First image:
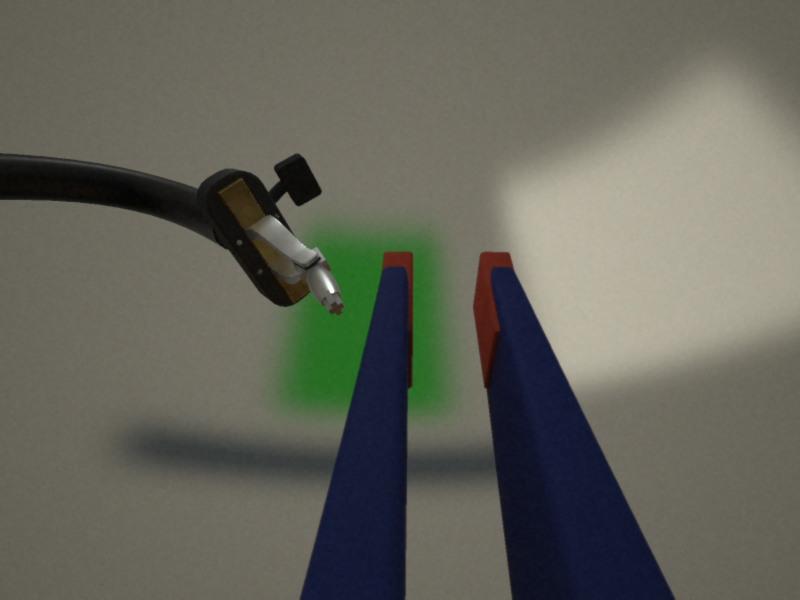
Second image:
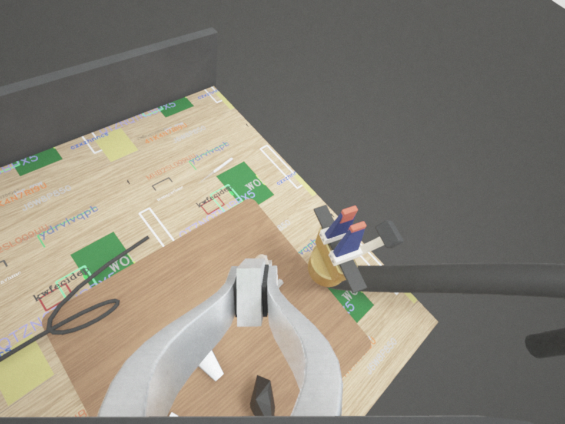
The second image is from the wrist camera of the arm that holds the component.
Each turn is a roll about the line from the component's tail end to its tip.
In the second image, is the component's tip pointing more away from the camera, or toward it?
Away
